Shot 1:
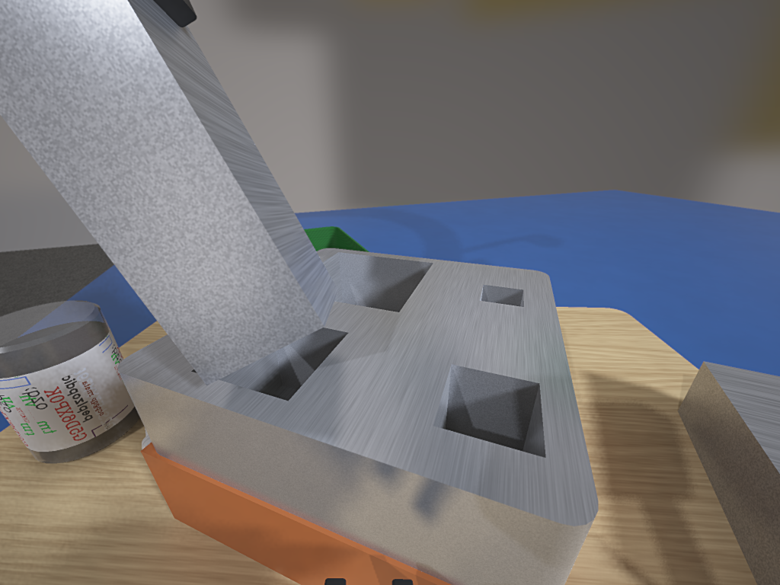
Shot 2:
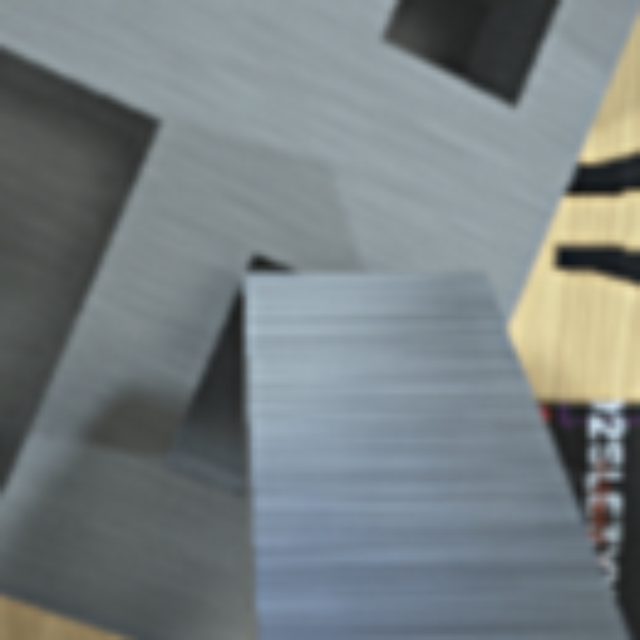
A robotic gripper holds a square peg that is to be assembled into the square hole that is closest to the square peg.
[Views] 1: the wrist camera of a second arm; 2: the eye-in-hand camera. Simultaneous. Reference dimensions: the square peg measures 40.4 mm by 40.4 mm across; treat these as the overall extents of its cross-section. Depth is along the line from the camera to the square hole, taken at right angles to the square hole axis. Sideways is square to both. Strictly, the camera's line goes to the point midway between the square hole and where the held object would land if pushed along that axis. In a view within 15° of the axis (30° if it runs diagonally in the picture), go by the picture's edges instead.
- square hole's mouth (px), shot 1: (276, 350)
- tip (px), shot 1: (283, 330)
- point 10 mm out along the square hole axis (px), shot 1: (272, 328)
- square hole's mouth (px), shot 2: (312, 402)
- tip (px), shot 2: (360, 377)
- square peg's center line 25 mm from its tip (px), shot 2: (375, 460)
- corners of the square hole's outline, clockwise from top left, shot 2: (253, 252), (453, 340), (368, 546), (162, 467)
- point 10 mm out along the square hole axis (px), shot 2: (326, 409)
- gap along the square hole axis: 12.3 mm
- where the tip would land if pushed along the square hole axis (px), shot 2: (341, 370)
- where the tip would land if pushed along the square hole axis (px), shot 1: (288, 358)
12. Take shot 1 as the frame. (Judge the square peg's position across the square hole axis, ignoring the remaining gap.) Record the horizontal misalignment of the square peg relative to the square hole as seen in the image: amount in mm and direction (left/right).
3.5 mm right
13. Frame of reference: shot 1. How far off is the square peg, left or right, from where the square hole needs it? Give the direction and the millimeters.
3.5 mm right
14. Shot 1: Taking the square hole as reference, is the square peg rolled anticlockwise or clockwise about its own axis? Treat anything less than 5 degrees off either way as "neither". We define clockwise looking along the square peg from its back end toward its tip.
anticlockwise
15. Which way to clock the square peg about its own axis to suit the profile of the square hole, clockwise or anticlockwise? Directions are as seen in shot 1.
clockwise
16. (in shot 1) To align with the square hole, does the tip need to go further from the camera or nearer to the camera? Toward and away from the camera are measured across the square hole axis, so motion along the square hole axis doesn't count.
further
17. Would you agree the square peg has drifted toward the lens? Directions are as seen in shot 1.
Yes
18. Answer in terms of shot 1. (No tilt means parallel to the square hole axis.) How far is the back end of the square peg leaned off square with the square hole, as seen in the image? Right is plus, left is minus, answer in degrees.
-21°
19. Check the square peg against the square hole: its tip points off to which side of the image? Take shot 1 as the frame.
Right
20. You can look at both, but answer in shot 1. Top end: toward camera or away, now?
away
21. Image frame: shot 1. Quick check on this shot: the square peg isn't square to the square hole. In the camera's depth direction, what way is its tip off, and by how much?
Toward the camera, 18°
